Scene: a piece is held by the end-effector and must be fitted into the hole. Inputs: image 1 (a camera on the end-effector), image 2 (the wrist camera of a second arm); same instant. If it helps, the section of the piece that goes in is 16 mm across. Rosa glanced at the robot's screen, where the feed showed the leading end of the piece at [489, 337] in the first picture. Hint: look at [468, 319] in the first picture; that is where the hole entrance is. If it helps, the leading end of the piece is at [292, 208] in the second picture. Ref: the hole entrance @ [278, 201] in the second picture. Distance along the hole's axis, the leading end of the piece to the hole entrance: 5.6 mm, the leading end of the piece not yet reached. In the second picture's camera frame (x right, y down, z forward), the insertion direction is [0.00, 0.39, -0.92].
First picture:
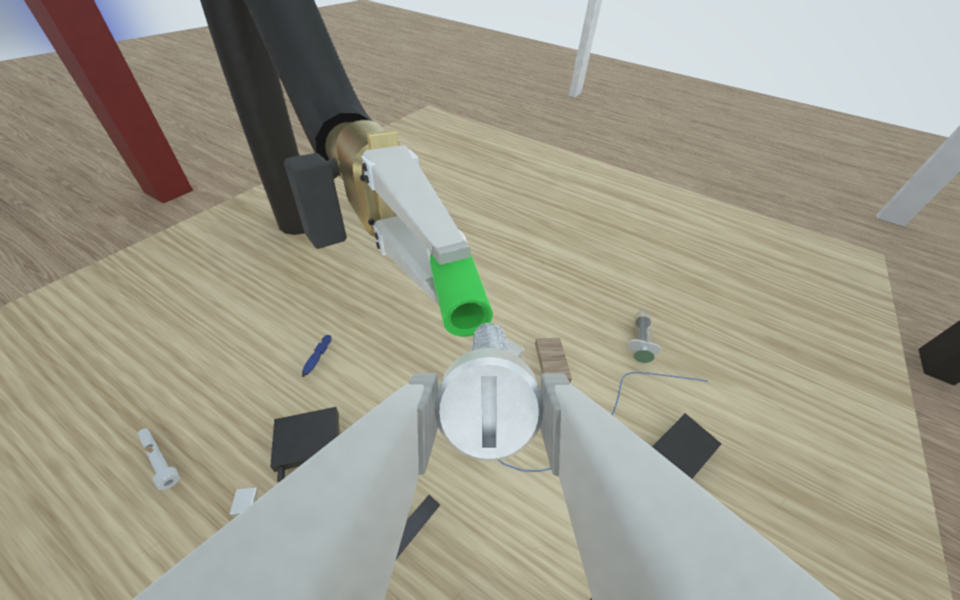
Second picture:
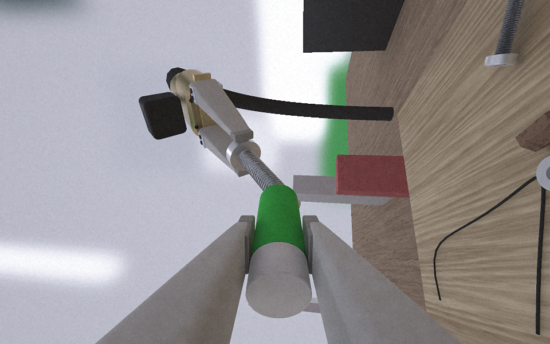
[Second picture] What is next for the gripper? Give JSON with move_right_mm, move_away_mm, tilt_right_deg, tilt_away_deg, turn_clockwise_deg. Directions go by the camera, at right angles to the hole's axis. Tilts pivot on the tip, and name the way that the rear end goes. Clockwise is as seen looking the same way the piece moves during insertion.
{"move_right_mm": -8.6, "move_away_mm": -9.8, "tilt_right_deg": 30, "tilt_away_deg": 17, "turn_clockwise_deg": 0}
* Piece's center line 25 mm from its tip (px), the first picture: [489, 351]
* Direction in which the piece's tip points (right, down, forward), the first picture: [0.01, -0.14, 0.99]
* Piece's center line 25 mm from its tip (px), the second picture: [273, 187]
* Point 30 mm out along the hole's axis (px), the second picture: [278, 181]
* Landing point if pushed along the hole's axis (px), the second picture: [292, 213]
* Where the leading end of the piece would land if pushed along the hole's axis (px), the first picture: [486, 330]
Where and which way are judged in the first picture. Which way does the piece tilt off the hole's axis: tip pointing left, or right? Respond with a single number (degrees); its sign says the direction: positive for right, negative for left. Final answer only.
5.2
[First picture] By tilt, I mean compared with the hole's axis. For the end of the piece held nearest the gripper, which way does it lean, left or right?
left
